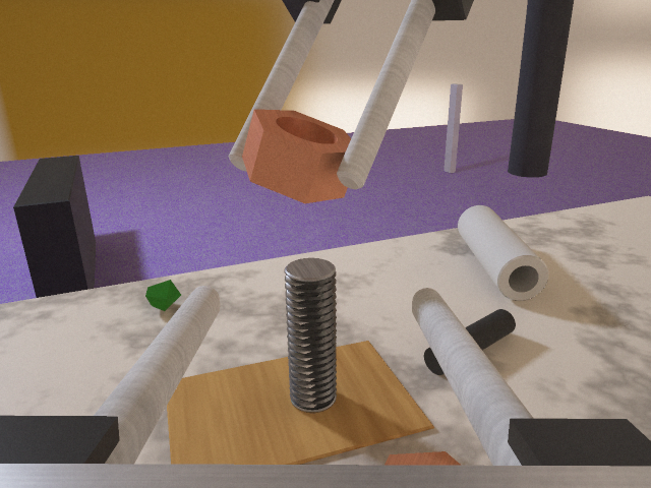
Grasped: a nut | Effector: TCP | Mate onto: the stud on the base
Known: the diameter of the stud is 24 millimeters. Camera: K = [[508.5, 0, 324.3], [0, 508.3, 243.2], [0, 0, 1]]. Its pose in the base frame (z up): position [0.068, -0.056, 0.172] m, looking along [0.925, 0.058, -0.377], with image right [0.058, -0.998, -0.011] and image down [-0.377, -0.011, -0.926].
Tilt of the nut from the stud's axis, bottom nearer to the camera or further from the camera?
further
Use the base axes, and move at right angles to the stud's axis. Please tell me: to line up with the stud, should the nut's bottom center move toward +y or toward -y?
-y
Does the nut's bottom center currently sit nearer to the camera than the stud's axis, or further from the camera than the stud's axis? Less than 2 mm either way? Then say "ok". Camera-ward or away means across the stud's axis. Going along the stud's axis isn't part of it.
nearer
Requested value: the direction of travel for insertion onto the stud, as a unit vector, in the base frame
[0.00, 0.00, -1.00]
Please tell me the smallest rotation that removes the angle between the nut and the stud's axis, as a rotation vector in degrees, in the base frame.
[-19, 6, 0]
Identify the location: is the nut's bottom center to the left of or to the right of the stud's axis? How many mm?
left, 6 mm
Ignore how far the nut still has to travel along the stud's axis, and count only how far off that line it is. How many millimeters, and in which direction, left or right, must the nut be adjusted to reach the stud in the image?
6 mm, right
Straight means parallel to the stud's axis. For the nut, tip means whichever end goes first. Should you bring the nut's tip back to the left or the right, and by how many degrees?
The right, 18°
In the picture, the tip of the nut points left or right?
left
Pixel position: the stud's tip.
x=310, y=267
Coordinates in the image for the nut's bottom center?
x=292, y=177
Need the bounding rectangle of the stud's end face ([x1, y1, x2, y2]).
[286, 257, 334, 278]
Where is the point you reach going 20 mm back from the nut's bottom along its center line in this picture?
x=306, y=131
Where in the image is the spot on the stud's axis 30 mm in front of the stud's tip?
x=308, y=204
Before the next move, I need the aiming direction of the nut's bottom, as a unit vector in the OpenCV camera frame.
[-0.31, 0.83, 0.47]
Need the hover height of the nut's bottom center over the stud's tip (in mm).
45 mm
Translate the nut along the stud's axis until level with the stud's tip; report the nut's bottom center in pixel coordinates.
x=296, y=278
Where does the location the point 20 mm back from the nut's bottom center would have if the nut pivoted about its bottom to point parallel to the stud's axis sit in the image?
x=290, y=127
